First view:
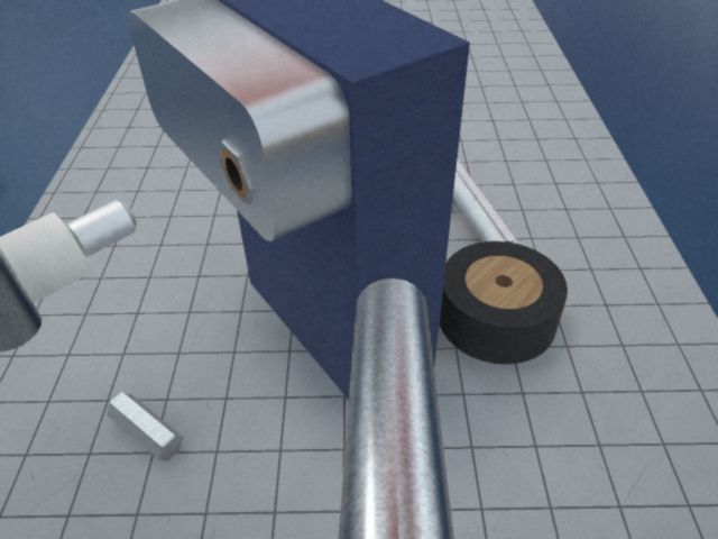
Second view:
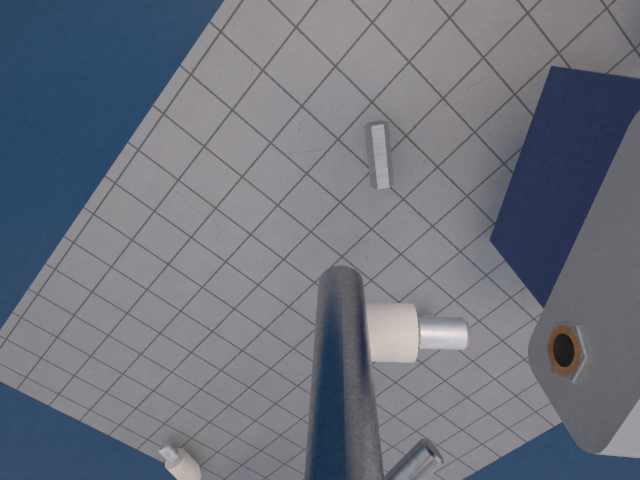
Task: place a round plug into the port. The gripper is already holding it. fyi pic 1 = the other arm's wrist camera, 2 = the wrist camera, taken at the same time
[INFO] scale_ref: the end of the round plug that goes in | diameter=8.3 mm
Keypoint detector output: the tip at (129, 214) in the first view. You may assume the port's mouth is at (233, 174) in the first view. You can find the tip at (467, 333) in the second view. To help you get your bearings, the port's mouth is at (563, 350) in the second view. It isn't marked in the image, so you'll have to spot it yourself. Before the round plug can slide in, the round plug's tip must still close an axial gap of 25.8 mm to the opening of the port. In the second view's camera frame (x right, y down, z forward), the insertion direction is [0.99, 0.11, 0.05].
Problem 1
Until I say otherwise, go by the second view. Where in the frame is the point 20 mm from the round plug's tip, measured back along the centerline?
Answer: (389, 332)

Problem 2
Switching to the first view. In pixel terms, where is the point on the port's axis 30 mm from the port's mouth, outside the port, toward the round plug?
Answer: (112, 220)

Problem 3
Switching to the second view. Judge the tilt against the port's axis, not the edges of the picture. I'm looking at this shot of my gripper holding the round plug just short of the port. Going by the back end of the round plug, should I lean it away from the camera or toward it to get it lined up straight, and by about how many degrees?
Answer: Toward the camera, 6°

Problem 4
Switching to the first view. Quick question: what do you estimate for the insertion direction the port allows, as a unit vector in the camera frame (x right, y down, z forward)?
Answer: [0.81, -0.41, 0.41]

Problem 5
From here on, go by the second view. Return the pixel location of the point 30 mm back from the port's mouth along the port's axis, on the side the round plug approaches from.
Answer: (451, 338)

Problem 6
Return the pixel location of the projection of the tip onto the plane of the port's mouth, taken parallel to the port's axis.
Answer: (563, 343)

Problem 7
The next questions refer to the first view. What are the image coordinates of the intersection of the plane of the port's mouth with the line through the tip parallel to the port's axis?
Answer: (232, 175)

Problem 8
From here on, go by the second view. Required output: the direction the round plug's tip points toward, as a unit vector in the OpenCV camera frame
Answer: [1.00, 0.01, -0.03]

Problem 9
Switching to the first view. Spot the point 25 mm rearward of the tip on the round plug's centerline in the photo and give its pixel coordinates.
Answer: (20, 268)

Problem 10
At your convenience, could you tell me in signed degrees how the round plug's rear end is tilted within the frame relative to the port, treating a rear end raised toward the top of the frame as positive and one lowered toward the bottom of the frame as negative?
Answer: -6°
